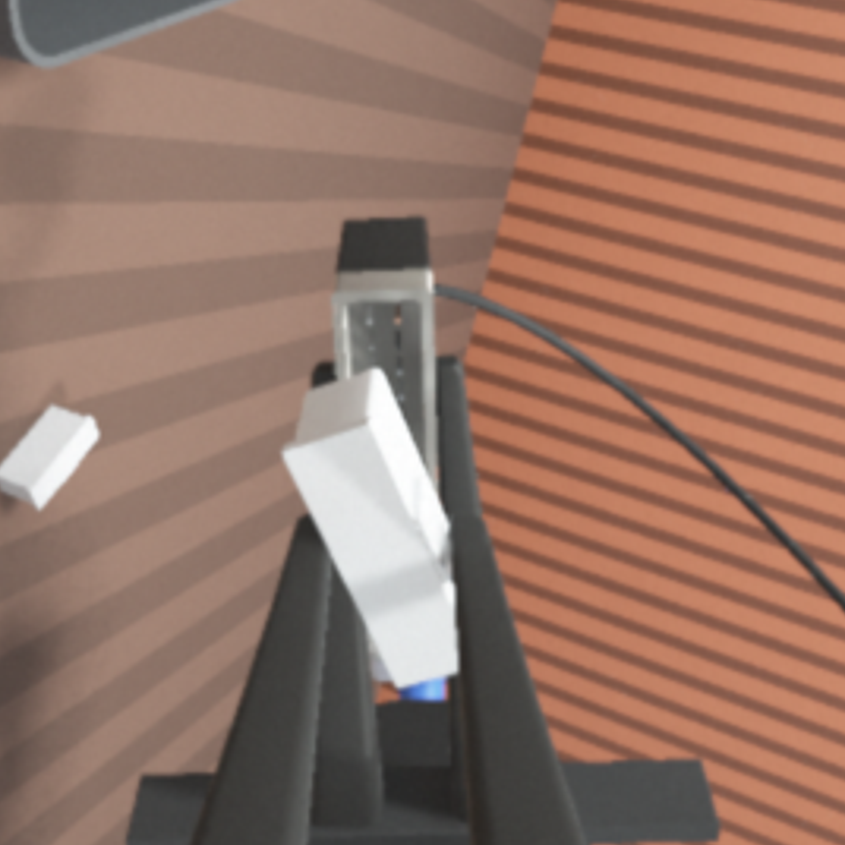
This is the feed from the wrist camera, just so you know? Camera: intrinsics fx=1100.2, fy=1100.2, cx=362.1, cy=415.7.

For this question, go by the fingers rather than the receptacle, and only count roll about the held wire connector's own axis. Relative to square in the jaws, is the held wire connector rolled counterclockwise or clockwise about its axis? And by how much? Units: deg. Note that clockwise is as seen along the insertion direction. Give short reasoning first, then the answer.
Across its leading end, its midline runs from [354, 501] to [427, 479]
Square in the fingers, that would run from [351, 489] to [430, 491]
So it's rolled about 22° counterclockwise
Answer: 22° counterclockwise
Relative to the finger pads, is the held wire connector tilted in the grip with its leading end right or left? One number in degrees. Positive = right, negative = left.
+2
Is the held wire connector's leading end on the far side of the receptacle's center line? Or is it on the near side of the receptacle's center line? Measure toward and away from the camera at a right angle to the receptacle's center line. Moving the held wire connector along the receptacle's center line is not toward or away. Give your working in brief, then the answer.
Leading end at [390, 490], receptacle at [387, 414]
Gap along the axis ≈ 18.1 mm
Pushed straight in, it lands at [391, 429]
Its miss has a component of 14.7 px to the far side
Scale that way ≈ 5.78 px/mm
Offset = 14.7 / 5.78 = 2.5 mm
Answer: far side
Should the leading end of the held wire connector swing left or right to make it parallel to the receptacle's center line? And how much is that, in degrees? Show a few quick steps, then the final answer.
Leading end at [390, 490]
10 mm back along its center line: [387, 530]
If it were straight, that would be at [390, 530]
The difference has a component of 2.7 px left
At about 7.62 px/mm, that's 2.7 / 7.62 = 0.4 mm
Its tail end leans asin(0.4 / 10) = 2° that way, so its leading end points right
Answer: 2° left
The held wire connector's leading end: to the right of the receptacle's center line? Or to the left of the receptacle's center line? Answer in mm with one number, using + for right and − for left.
+0.7
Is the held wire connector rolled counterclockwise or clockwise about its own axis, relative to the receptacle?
counterclockwise
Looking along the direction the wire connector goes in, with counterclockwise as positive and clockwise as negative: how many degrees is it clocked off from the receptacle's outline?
19°
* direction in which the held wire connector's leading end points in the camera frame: [0.06, -0.46, 0.89]
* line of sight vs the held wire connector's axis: 31°
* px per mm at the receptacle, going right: 6.5
